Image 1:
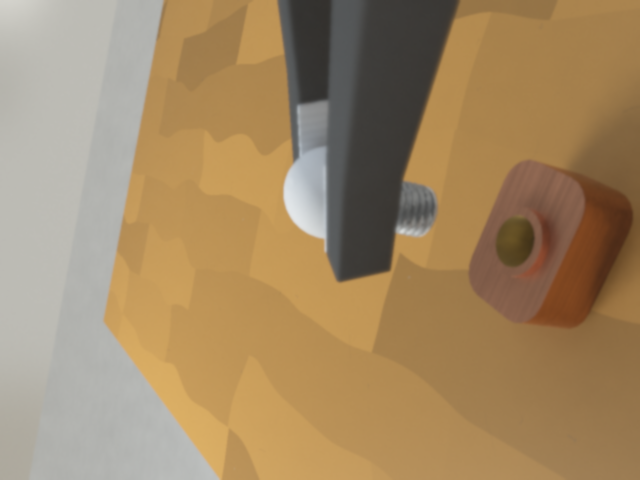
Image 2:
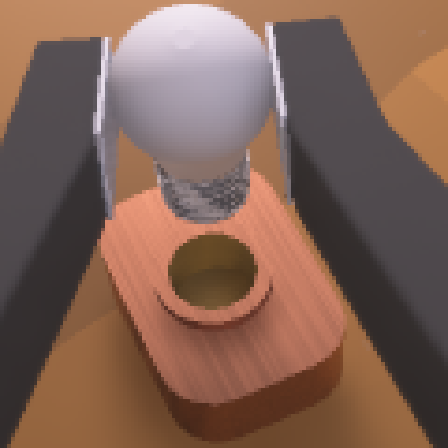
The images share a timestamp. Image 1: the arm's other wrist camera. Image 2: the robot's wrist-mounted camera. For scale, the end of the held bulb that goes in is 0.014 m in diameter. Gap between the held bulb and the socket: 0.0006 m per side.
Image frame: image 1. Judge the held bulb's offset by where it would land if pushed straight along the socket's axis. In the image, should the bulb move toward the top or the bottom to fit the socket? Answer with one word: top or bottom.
bottom

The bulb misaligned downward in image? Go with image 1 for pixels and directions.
No

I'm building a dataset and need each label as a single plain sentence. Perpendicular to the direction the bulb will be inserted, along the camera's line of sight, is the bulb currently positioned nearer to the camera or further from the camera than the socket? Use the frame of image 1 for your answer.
It is positioned nearer to the camera.
